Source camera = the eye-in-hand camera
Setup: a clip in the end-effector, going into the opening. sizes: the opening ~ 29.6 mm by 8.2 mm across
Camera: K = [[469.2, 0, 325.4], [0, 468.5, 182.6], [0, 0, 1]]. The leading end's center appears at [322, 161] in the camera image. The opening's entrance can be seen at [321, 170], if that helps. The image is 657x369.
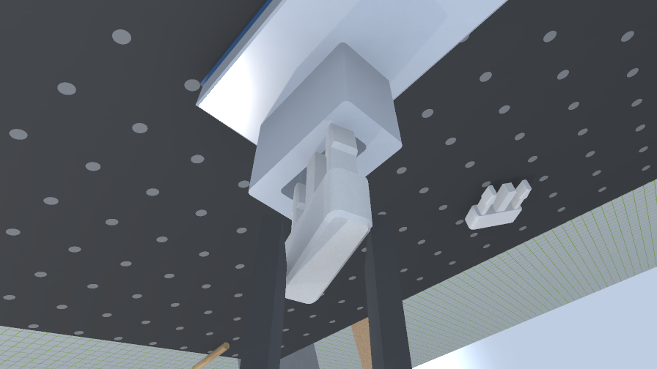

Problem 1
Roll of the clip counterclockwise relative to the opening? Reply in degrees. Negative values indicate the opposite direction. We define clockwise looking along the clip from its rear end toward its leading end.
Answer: 17

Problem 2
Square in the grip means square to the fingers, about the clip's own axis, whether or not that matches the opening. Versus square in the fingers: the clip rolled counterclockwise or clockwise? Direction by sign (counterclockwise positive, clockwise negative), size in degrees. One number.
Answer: -25

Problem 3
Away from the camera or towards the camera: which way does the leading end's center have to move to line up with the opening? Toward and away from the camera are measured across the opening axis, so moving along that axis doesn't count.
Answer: Away

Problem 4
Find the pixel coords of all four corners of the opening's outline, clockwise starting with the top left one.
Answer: [278, 191], [347, 130], [368, 146], [300, 204]

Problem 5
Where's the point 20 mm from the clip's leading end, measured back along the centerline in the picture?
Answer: [322, 211]

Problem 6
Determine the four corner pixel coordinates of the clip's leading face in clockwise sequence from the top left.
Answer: [330, 122], [355, 132], [316, 196], [293, 188]

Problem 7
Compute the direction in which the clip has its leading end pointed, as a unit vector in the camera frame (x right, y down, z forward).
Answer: [0.00, -0.66, 0.75]

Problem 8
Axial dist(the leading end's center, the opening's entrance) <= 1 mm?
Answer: Yes

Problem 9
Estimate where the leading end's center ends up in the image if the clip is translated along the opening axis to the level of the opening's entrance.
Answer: [322, 161]

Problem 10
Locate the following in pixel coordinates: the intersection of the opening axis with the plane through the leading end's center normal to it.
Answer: [321, 170]
